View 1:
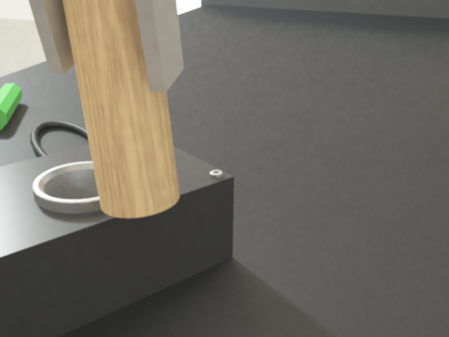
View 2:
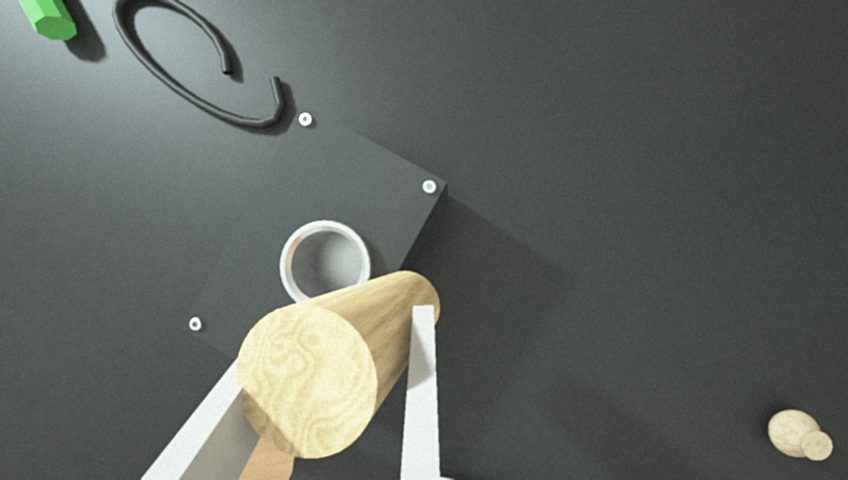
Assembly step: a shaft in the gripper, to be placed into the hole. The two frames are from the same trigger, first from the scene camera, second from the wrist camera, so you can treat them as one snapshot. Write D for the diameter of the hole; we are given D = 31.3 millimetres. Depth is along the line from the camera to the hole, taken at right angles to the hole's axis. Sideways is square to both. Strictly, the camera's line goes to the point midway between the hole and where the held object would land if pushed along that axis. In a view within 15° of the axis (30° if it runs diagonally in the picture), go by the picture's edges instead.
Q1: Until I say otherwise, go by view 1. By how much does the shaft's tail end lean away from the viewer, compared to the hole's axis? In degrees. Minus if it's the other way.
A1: +4
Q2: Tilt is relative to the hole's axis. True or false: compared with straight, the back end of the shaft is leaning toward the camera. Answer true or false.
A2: false
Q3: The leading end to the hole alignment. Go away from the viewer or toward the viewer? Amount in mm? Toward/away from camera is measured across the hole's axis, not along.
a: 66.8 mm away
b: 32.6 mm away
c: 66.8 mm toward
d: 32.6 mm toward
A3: b
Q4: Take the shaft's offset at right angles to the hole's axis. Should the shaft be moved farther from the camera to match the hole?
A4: Yes
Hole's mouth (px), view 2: (324, 266)
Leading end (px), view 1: (140, 200)
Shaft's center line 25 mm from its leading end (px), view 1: (130, 134)
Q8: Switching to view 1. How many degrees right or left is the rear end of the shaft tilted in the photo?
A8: 5° left.
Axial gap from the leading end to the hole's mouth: 5.0 mm
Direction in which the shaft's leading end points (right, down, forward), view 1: [0.09, 0.93, 0.36]
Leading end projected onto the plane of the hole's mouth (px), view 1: (141, 212)
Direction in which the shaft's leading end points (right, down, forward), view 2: [0.17, 0.01, 0.99]
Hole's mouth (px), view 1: (82, 180)
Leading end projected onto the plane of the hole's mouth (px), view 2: (406, 303)
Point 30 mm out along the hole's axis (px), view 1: (75, 109)
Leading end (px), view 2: (405, 306)
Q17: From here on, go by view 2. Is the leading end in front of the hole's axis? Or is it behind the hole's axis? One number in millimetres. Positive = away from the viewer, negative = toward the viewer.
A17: -24.8
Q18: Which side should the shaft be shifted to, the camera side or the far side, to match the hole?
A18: The far side, 24.8 mm.
